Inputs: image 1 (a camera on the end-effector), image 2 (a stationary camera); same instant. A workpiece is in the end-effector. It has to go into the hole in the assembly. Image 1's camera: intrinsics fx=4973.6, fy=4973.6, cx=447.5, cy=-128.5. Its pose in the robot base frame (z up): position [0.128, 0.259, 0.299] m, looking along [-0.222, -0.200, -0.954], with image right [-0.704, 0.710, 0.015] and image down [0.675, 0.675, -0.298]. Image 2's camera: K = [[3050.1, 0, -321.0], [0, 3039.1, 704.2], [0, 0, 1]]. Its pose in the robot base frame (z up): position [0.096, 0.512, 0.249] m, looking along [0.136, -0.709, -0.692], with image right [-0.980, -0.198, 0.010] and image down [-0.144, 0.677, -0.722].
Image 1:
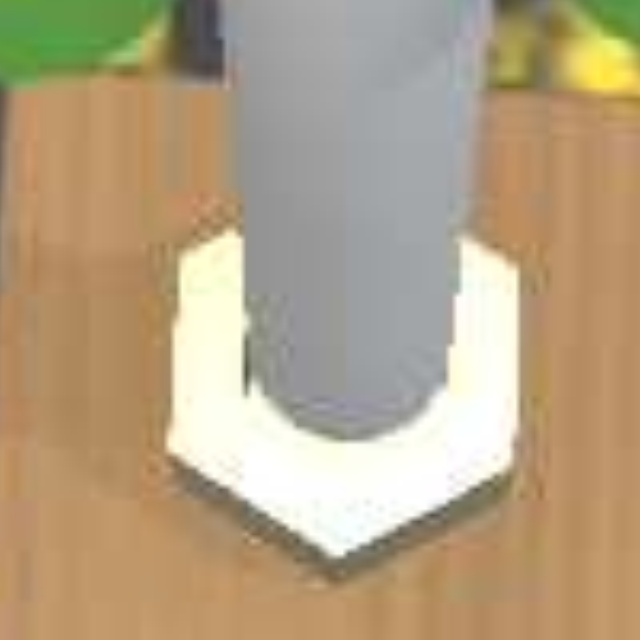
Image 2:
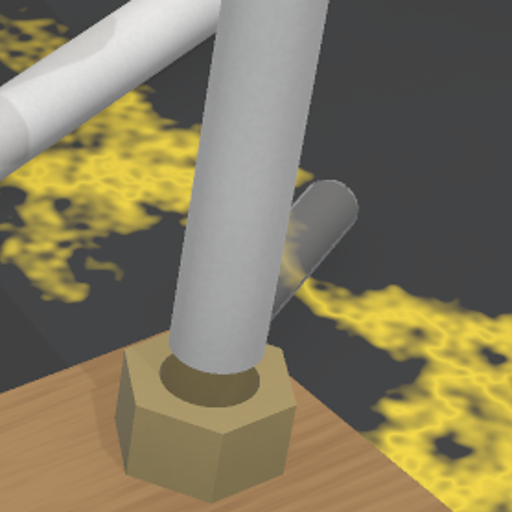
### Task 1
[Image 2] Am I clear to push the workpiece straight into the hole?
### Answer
Yes. It's lined up and straight, so push it straight in.
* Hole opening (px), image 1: [345, 360]
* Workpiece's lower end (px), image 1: [350, 341]
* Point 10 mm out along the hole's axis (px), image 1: [345, 322]
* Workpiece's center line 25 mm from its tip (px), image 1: [351, 238]
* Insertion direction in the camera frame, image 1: [-0.02, 0.30, 0.95]
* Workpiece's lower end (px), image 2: [216, 344]
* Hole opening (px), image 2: [209, 376]
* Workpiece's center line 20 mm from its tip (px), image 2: [240, 202]
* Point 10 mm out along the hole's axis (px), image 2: [220, 308]
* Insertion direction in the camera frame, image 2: [-0.01, 0.72, 0.69]
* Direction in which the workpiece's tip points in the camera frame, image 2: [-0.01, 0.72, 0.70]
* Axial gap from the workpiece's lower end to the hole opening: 5 mm
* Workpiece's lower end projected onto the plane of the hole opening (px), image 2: [211, 377]
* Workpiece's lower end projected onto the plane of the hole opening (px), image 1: [350, 360]
